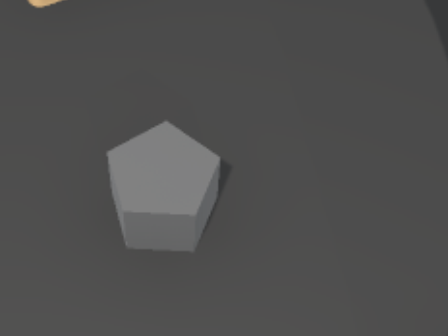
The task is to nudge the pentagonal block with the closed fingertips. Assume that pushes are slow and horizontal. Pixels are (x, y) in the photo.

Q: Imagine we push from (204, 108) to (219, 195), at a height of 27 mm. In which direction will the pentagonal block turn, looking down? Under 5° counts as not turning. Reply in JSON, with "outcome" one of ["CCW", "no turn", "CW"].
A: {"outcome": "CW"}
